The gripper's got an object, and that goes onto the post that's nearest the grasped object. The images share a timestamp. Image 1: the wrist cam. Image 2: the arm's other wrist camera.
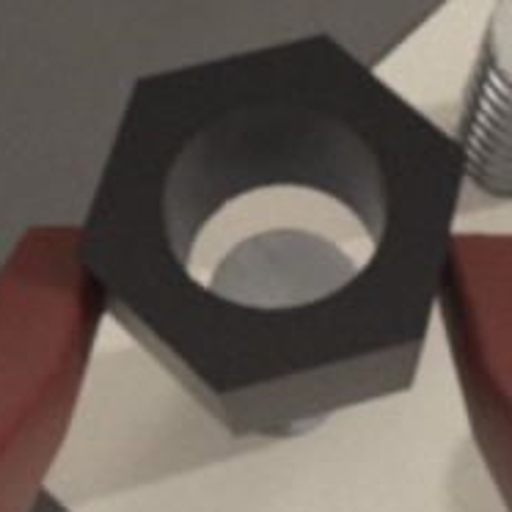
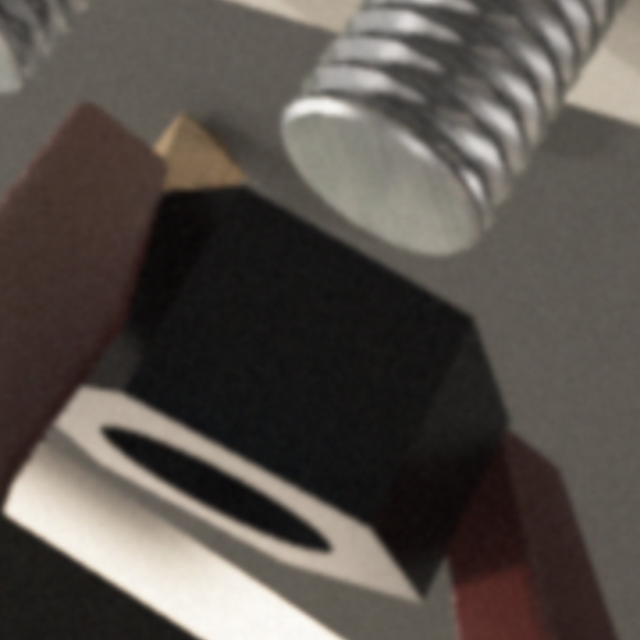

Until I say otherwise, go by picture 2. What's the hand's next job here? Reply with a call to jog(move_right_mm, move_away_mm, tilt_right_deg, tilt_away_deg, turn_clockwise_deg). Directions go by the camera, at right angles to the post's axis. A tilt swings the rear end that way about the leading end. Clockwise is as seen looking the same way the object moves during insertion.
jog(-1.6, 1.1, -4, -1, 0)
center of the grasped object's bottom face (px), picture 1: [283, 272]
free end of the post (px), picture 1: [288, 301]
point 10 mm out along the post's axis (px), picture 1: [291, 275]
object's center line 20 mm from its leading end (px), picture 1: [275, 203]
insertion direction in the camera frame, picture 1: [-0.08, 0.34, 0.94]
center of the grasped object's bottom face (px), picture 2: [316, 307]
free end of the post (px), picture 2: [376, 185]
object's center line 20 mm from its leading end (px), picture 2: [218, 487]
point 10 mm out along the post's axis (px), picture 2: [325, 263]
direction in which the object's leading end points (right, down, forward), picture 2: [0.44, -0.85, 0.28]
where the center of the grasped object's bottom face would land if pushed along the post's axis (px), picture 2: [392, 190]
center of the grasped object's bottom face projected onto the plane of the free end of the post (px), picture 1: [279, 311]

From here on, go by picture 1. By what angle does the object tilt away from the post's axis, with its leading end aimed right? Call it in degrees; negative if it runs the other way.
4.4

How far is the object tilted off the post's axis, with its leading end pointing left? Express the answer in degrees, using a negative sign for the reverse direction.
-4.4
